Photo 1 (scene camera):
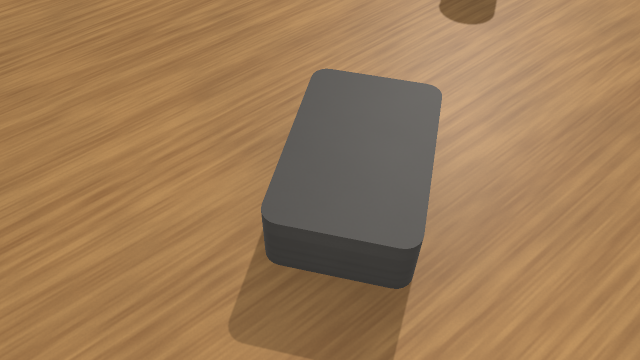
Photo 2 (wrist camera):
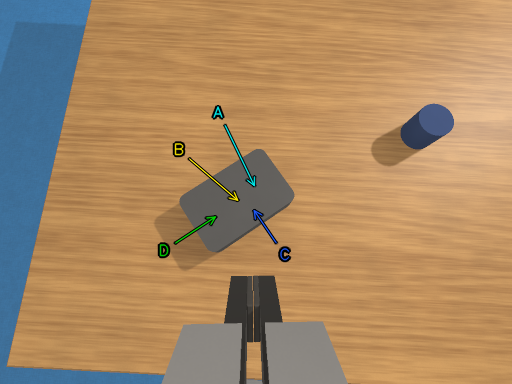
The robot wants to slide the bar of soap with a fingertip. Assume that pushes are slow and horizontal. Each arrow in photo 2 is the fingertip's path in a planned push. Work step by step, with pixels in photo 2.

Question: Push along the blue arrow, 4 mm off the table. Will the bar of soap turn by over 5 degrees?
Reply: Center of mass: [237, 201]
Path: [276, 242] to [254, 210]
Looking along the push, its line passes 9 mm right of the center of mass.
Pushing on the right turns it counterclockwise.
Answer: Yes
